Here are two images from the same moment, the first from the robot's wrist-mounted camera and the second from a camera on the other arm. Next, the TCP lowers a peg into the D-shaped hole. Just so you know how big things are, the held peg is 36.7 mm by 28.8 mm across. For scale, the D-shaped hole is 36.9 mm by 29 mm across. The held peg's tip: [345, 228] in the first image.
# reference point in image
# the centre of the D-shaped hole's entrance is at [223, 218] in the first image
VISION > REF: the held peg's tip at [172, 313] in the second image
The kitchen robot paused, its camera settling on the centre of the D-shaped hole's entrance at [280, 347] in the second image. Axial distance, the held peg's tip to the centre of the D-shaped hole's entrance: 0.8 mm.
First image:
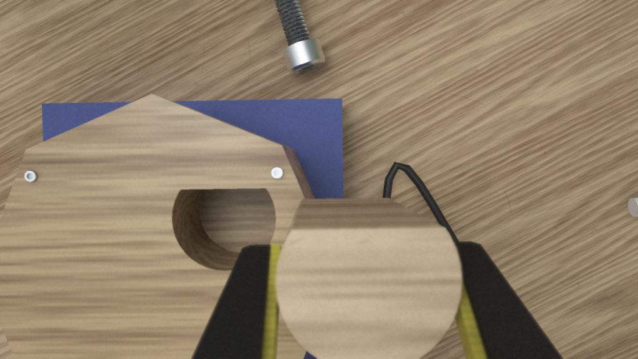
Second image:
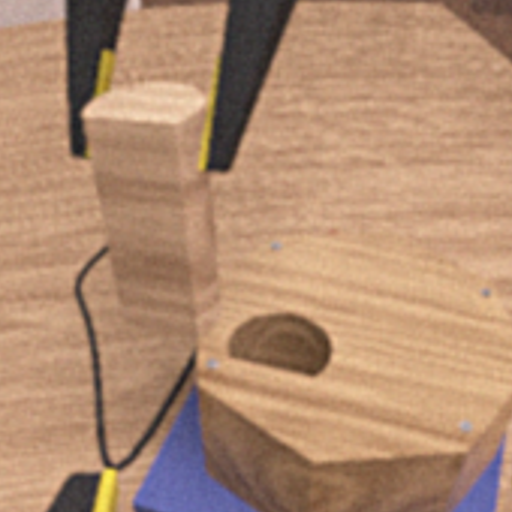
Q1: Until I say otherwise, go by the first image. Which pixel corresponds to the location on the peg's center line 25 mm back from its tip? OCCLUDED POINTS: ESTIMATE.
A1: [350, 238]

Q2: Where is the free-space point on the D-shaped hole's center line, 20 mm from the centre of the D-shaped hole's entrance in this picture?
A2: [210, 225]

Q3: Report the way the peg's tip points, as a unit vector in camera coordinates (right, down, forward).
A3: [-0.01, -0.04, 1.00]

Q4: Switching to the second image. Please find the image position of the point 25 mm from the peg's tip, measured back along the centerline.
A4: [164, 258]

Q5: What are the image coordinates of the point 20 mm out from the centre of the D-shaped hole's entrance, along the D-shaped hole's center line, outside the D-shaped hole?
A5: [281, 303]

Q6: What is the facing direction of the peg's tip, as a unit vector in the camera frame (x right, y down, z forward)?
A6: [0.02, 0.68, 0.73]

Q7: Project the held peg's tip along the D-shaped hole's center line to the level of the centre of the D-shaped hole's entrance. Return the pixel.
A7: [172, 314]

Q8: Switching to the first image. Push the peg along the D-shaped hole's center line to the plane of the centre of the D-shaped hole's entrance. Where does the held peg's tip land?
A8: [345, 227]

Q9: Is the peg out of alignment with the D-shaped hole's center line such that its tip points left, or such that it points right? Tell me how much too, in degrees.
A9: left, 2°

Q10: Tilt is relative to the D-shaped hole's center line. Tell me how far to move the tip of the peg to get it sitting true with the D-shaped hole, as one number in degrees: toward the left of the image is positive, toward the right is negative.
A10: -2°

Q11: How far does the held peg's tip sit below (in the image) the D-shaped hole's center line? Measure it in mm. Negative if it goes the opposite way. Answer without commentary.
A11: 3.1

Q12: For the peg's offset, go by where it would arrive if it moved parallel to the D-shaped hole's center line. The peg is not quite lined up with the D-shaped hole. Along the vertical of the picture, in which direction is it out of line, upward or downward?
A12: Downward

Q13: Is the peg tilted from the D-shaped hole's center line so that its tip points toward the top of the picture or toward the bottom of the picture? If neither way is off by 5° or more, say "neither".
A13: neither

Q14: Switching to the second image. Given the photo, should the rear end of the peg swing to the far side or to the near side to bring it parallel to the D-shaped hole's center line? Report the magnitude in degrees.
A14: near side, 1°

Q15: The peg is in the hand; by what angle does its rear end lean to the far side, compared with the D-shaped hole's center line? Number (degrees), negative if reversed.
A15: 1

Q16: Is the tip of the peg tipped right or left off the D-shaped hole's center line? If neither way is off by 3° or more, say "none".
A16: none

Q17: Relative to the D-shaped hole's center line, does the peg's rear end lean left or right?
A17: left
